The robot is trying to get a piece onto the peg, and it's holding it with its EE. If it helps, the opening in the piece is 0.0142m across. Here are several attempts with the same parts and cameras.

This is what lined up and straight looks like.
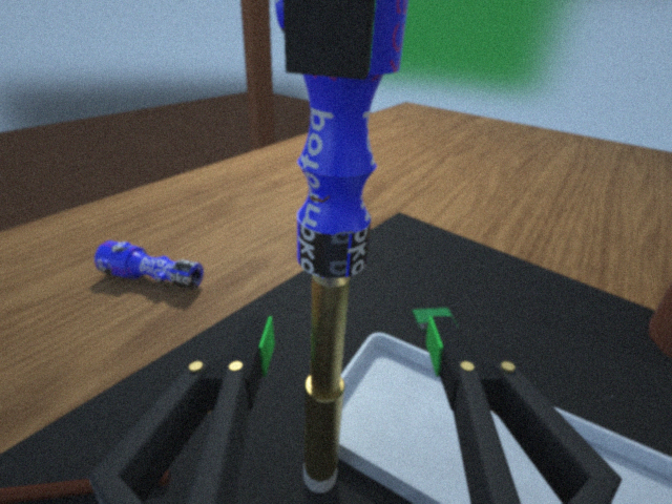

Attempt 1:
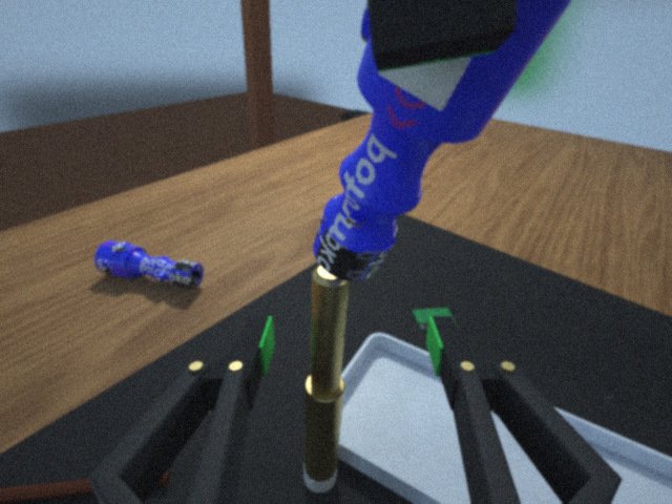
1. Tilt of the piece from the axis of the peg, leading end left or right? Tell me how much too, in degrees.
Left, 12 deg
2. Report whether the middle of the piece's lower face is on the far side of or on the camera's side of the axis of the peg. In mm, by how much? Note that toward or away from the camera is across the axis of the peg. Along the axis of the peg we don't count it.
Camera's side, 0.2 mm
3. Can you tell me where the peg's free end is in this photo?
[331, 270]
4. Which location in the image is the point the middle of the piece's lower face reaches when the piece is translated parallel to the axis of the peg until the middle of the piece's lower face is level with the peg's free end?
[345, 272]

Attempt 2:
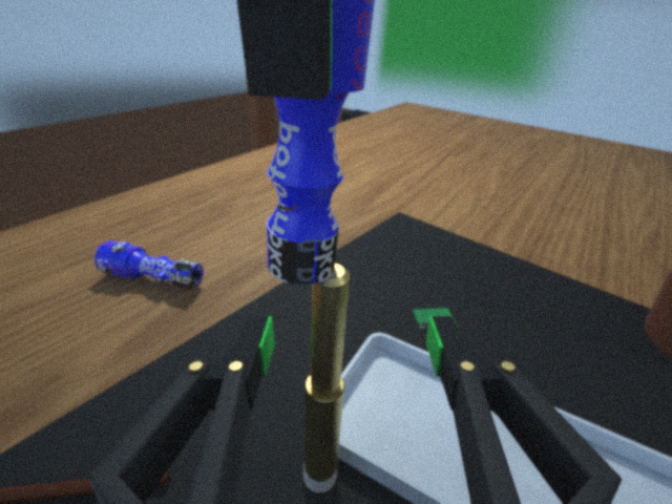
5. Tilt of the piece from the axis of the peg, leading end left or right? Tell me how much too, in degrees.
Left, 2 deg
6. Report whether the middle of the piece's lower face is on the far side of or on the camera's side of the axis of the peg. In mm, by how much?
Far side, 2.3 mm
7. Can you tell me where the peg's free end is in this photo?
[331, 270]
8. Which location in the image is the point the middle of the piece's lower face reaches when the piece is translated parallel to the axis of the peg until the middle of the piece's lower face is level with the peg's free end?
[301, 266]

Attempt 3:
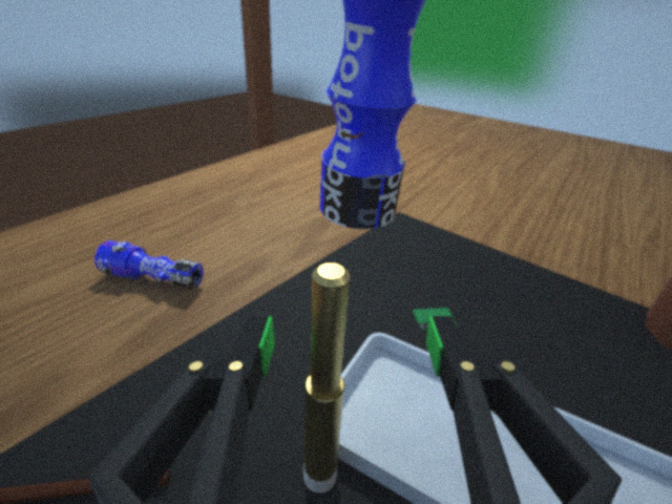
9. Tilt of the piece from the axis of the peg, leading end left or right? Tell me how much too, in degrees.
Left, 1 deg
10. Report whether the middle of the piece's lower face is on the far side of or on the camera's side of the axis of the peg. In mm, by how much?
Camera's side, 1.1 mm
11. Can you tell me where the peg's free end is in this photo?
[331, 270]
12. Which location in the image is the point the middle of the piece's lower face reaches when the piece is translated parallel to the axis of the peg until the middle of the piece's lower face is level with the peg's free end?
[351, 274]

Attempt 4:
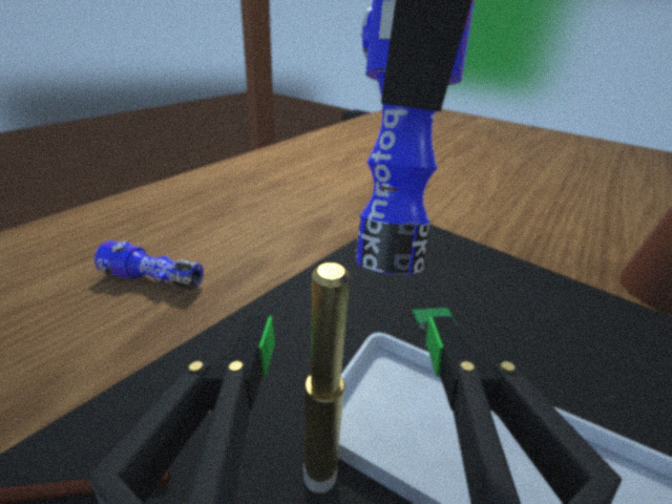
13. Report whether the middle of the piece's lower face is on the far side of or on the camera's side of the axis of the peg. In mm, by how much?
Far side, 3.1 mm
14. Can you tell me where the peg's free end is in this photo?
[331, 270]
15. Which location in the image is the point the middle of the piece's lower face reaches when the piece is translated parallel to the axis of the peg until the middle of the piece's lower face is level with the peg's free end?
[388, 271]

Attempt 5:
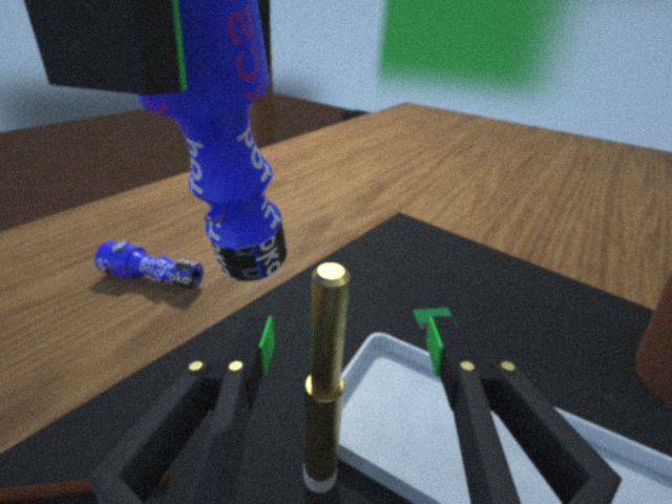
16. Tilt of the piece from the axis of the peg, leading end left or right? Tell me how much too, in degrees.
Right, 5 deg
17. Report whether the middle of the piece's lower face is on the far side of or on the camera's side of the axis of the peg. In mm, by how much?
Far side, 5.6 mm
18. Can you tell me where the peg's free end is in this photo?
[331, 270]
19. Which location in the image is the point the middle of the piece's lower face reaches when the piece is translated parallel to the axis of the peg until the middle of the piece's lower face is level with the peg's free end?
[253, 262]

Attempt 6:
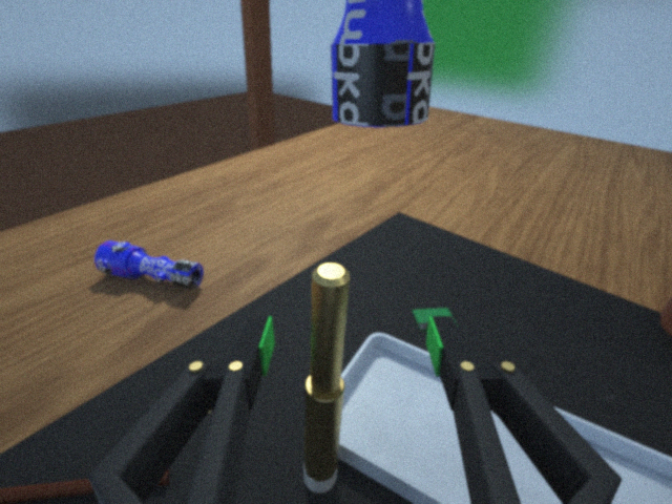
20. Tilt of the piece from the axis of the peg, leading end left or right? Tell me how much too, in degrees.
Right, 4 deg
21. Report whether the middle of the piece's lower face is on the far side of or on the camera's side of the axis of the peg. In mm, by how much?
Camera's side, 9.2 mm
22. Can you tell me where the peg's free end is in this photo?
[331, 270]
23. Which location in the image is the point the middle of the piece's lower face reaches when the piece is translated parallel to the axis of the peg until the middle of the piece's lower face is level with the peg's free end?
[360, 289]
